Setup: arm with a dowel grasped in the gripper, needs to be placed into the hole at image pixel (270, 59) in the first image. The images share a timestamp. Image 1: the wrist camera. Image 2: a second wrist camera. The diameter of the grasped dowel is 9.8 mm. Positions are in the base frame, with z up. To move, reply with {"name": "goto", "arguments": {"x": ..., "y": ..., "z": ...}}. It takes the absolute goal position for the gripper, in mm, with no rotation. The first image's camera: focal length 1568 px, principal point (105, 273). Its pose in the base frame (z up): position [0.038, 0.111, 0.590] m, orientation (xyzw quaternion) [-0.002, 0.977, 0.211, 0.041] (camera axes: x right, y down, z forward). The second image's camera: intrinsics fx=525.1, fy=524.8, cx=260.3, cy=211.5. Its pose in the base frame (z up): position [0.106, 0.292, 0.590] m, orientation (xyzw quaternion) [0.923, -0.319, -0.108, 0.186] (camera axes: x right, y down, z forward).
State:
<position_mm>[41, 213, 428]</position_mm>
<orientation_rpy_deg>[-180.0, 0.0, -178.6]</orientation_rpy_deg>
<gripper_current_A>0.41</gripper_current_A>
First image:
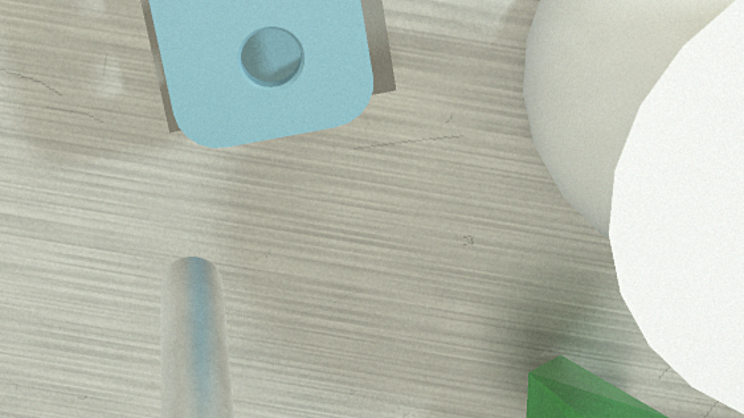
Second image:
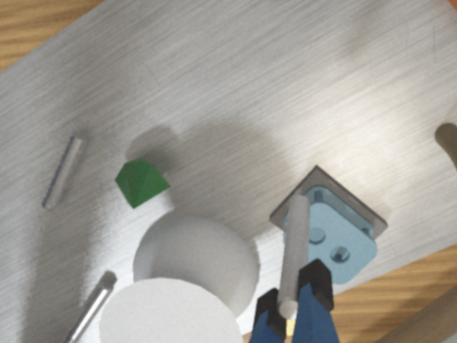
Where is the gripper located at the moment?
[41, 213, 428]
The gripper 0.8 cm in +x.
{"name": "goto", "arguments": {"x": 49, "y": 213, "z": 428}}
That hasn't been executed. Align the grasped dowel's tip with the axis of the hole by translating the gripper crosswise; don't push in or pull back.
{"name": "goto", "arguments": {"x": 29, "y": 184, "z": 428}}
